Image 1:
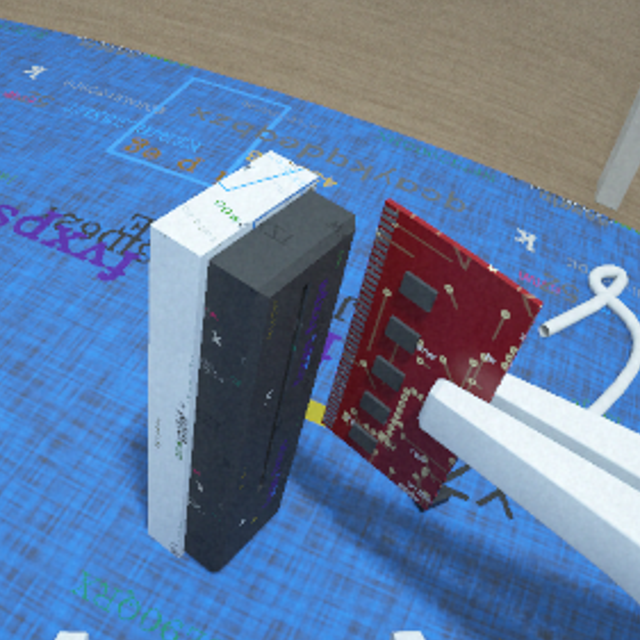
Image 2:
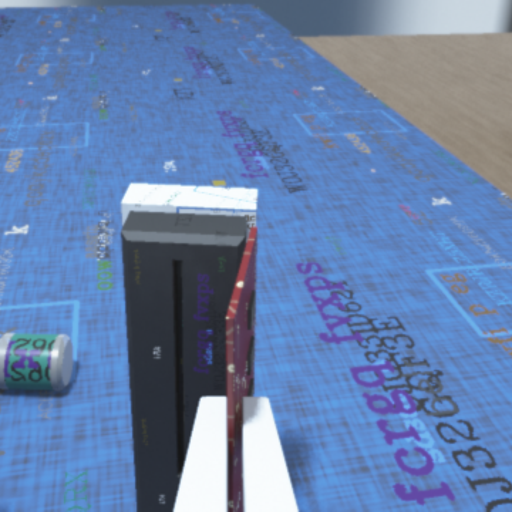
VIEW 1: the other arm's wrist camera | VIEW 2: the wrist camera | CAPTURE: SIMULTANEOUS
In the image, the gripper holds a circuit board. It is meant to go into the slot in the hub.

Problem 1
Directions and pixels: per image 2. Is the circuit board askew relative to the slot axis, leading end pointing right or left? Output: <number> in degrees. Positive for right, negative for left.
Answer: 5

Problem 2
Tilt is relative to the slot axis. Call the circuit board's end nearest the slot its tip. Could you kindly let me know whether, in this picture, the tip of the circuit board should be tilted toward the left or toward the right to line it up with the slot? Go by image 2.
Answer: The tip should be tilted toward the left.

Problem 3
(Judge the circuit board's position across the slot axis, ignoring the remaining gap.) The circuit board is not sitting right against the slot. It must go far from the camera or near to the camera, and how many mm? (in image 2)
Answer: Far from the camera, by 15.8 mm.

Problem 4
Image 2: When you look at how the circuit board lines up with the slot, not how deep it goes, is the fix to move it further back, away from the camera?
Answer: Yes

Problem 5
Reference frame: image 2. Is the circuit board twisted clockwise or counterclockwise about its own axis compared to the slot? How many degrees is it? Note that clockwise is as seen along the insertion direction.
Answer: Counterclockwise, 1°

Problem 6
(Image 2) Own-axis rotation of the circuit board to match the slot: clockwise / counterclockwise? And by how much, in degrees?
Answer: Clockwise, 1°
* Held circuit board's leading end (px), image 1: (350, 326)
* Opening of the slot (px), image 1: (280, 403)
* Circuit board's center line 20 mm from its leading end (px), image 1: (413, 374)
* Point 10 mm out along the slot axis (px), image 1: (313, 426)
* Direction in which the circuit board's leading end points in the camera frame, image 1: [-0.70, -0.59, 0.40]
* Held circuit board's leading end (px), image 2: (252, 351)
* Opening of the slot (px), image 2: (179, 377)
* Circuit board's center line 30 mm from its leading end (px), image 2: (236, 431)
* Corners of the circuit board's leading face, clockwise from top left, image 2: (251, 232), (257, 232), (253, 451), (247, 451)
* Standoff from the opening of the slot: 3.1 mm
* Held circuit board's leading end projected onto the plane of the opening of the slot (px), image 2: (252, 344)
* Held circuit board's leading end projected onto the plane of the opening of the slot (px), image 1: (340, 320)
